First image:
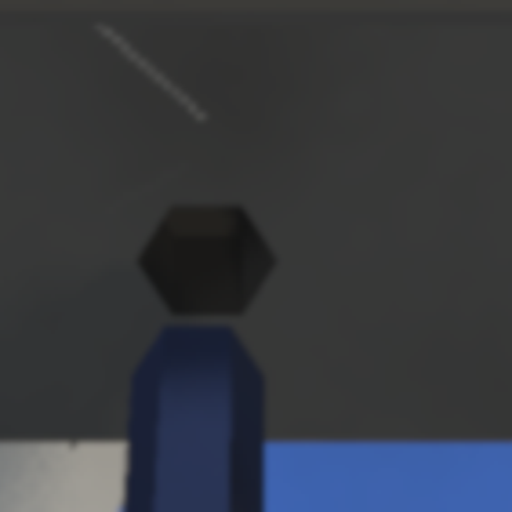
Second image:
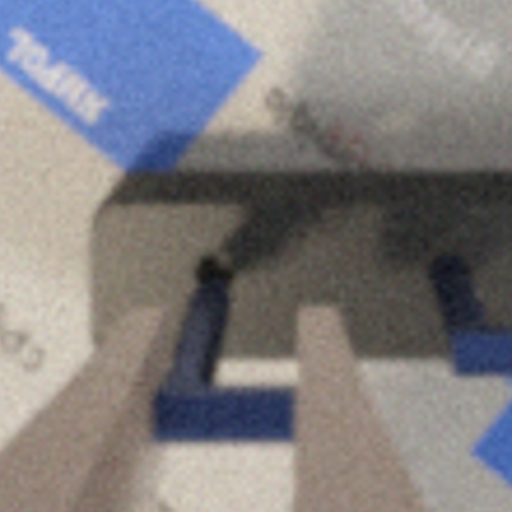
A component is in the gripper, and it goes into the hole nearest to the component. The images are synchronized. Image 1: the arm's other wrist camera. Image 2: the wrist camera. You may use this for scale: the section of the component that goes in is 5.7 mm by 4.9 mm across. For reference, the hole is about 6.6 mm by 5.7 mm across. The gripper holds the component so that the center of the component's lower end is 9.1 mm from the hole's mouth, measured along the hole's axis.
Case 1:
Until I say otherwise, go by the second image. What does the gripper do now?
It's lined up and straight, so slide it straight in.
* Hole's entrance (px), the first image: (206, 260)
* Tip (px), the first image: (197, 371)
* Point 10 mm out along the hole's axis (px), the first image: (203, 388)
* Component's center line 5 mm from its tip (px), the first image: (195, 441)
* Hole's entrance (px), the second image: (214, 274)
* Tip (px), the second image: (211, 298)
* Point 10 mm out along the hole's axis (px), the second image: (208, 298)
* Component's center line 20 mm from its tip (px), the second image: (195, 359)
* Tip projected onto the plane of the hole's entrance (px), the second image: (216, 275)
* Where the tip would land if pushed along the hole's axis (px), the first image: (201, 256)
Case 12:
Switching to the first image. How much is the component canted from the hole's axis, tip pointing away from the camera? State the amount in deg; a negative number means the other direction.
0
